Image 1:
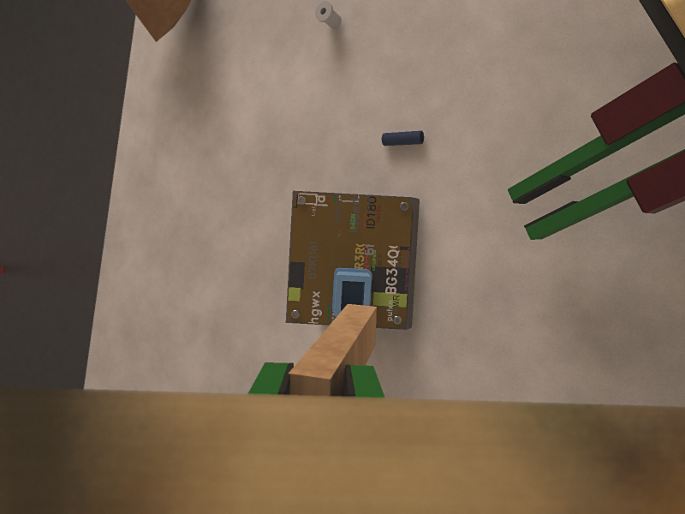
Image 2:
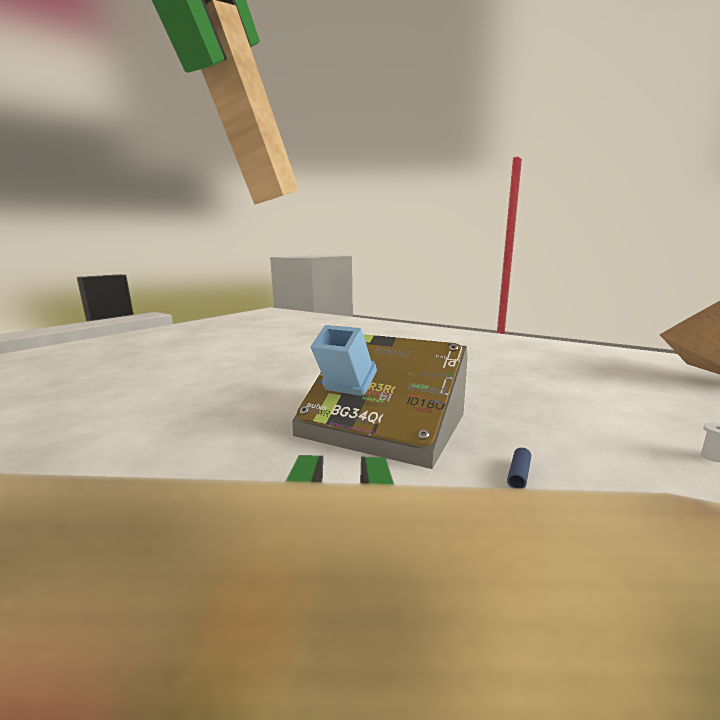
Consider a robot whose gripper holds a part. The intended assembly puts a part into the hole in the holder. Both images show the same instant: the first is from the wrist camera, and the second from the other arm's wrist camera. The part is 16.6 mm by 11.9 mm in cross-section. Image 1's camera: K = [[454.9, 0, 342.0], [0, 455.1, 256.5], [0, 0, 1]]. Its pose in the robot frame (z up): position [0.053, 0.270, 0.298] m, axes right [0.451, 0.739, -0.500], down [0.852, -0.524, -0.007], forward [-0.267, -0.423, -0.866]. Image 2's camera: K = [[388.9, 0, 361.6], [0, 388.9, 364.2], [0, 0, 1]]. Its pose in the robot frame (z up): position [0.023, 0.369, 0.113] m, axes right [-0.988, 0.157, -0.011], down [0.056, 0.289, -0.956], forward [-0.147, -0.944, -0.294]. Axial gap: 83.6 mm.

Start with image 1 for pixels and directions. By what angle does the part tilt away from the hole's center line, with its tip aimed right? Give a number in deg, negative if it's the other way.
+15
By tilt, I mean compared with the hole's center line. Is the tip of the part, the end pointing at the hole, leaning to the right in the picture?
Yes
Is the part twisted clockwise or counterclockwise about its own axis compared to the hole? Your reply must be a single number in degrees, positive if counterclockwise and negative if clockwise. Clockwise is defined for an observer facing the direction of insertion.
+1
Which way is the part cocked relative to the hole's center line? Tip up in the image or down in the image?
Up
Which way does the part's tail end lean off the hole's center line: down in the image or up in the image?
Down
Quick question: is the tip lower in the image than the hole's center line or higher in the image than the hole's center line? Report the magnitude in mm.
Lower, 2 mm
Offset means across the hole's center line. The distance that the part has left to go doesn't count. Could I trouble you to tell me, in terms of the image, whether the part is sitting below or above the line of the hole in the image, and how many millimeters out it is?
Below, 2 mm
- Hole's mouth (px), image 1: (352,296)
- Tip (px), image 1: (361,324)
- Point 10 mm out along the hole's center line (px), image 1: (352,298)
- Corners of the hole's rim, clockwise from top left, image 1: (342,280), (364,282), (362,312), (340,311)
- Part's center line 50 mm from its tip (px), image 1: (324,380)
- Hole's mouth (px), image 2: (335,337)
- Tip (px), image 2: (276,197)
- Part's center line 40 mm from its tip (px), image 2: (237,91)
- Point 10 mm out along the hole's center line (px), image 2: (330,324)
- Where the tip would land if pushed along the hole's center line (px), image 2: (330,340)
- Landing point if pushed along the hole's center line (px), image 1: (357,300)
